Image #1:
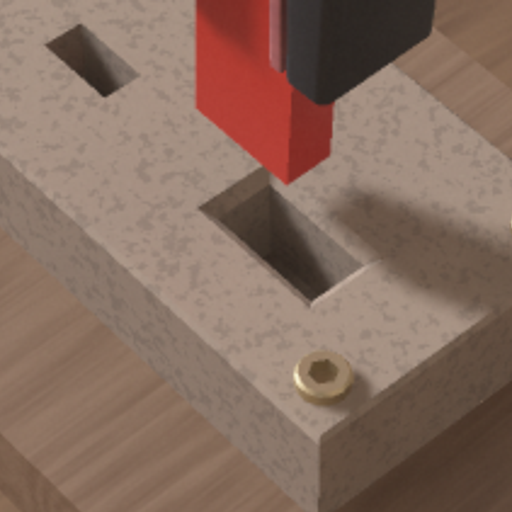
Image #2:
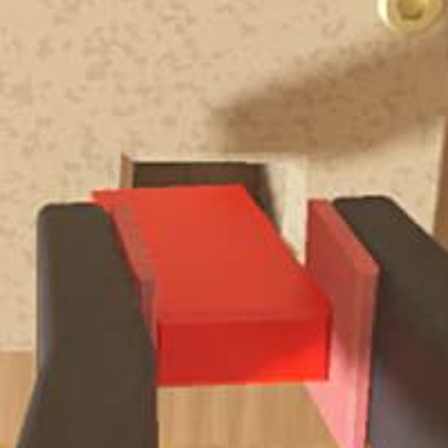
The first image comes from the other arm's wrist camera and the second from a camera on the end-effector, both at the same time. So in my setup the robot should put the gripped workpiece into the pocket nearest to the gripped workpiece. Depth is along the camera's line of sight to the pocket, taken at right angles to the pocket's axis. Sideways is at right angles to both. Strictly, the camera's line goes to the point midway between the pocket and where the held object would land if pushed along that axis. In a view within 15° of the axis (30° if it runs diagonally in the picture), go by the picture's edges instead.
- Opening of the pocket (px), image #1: (290, 232)
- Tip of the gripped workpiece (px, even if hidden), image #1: (262, 136)
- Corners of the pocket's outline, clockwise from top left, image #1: (216, 209), (269, 174), (364, 256), (311, 293)
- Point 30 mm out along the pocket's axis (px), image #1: (289, 26)
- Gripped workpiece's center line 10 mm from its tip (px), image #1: (265, 69)
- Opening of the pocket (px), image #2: (211, 203)
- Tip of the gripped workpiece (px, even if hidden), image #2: (163, 217)
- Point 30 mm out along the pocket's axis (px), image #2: (278, 325)
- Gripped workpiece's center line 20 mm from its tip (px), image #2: (210, 296)
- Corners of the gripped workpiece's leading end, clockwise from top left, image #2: (96, 194), (231, 190), (229, 239), (96, 244)
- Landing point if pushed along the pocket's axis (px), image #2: (149, 186)
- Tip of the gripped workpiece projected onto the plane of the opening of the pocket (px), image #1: (263, 192)

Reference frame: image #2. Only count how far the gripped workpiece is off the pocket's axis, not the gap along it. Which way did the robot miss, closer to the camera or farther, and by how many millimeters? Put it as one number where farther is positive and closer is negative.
-4 mm

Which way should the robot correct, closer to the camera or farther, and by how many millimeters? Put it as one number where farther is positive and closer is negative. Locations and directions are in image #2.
+4 mm

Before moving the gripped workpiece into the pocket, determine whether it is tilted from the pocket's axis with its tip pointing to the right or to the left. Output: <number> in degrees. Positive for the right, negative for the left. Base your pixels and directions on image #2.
-2

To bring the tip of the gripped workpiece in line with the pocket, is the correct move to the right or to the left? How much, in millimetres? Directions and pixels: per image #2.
5 mm right

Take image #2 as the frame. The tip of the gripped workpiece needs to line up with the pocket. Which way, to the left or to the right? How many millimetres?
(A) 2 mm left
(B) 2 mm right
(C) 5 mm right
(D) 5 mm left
C

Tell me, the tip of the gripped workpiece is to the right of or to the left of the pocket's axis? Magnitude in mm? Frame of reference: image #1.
3 mm left

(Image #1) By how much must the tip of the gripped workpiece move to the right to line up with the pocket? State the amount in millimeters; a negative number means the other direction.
3
